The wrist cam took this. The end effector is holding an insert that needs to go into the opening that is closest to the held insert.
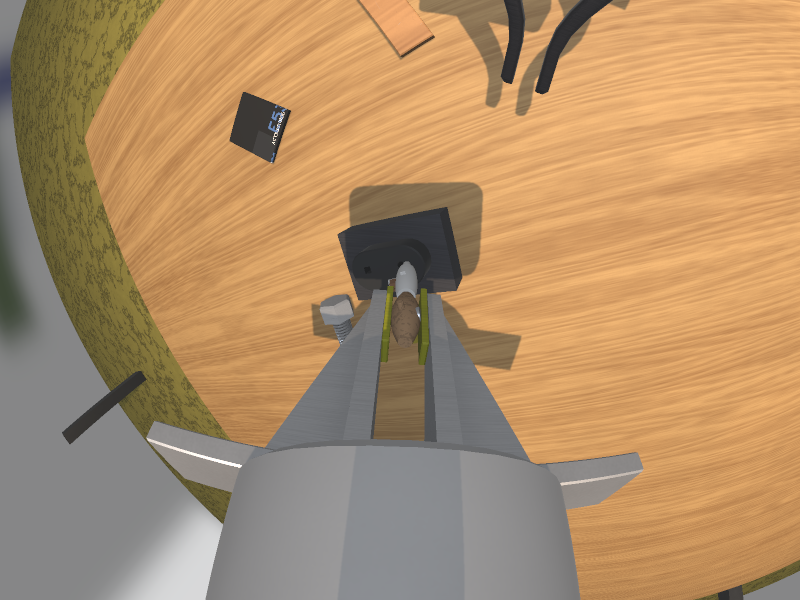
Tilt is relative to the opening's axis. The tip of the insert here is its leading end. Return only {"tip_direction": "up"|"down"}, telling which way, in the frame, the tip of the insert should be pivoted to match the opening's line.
{"tip_direction": "down"}
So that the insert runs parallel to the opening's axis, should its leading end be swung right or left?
right
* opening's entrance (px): (401, 265)
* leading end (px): (406, 264)
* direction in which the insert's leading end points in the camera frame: [0.03, -0.53, 0.85]
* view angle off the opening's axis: 29 deg
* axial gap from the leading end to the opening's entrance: 2 mm
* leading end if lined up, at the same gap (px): (400, 266)
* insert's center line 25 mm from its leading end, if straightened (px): (386, 286)
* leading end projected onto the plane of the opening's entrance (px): (407, 263)
